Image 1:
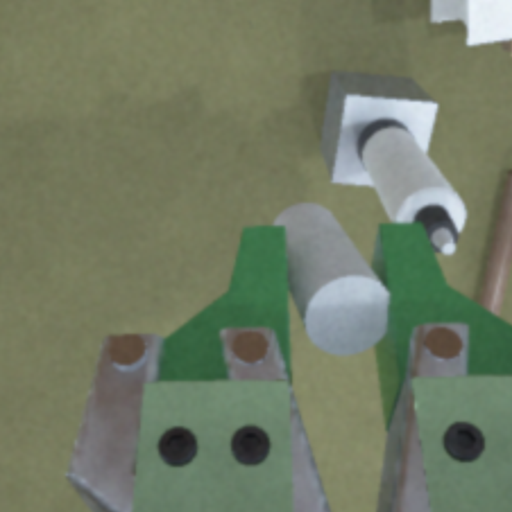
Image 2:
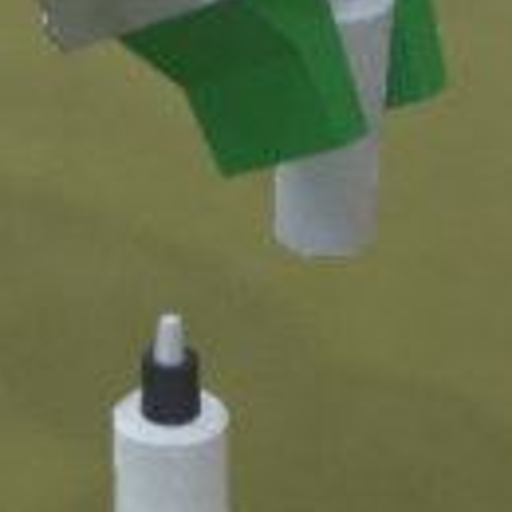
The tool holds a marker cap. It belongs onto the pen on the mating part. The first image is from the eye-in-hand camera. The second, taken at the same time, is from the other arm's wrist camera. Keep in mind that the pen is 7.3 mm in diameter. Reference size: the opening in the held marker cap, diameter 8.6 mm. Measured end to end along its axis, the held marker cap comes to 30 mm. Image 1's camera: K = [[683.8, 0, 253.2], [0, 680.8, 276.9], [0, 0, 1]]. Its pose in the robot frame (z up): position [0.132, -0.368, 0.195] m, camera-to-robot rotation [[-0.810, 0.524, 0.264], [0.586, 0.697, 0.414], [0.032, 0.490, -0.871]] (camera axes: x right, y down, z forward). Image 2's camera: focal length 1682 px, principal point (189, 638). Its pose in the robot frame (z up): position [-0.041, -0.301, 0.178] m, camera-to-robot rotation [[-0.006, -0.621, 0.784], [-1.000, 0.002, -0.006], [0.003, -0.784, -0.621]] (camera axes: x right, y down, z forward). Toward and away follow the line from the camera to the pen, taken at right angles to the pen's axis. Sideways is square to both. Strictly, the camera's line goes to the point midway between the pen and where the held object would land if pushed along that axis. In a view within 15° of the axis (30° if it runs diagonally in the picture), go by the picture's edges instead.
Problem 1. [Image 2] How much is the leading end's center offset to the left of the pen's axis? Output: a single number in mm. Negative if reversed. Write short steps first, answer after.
Leading end at (323, 231), pen at (170, 319)
Gap along the axis ≈ 2.1 mm
Pushed straight on, it lands at (322, 247)
Its miss has a component of 150.2 px to the right
Scale that way ≈ 8.36 px/mm
Offset = 150.2 / 8.36 = 18.0 mm
Answer: -18.0
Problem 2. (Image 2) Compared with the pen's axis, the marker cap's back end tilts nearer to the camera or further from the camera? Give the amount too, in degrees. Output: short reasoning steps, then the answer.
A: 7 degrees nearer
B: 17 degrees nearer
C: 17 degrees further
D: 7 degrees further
Leading end at (323, 231)
20 mm back along its center line: (333, 79)
If it were straight, that would be at (332, 70)
The difference has a component of 8.0 px nearer to the camera
At about 3.12 px/mm, that's 8.0 / 3.12 = 2.6 mm
Its back end leans asin(2.6 / 20) = 7° that way, so its leading end points further from the camera
Answer: A
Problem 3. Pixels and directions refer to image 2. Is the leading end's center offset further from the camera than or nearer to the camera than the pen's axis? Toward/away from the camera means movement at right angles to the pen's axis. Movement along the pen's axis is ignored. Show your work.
Image 2: leading end at (323, 231), pen at (170, 319)
Image 1: leading end at (303, 235), pen at (448, 248)
Let g be the gap along the axis, d the offset away from image 2's camera, and s the offset to the right in image 2
s ≈ 18.0 mm
In image 2 it looks 10.6 mm out along the axis: 0.89 g + 0.46 d - 0.02 s = 10.6
In image 1 it looks -19.4 mm across the axis (right is positive): -1.0 d + 0.03 s = -19.4
Solving: g = 2.0 mm, d = 19.9 mm
Answer: further
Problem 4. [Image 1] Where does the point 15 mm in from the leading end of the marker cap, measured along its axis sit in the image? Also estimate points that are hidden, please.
(323, 271)
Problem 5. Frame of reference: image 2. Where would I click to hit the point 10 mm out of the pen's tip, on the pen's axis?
(169, 238)
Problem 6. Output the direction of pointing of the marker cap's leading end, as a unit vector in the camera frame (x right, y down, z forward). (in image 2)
[0.00, 0.70, 0.72]
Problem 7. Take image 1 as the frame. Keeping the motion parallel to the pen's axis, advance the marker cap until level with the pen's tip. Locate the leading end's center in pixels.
(302, 230)
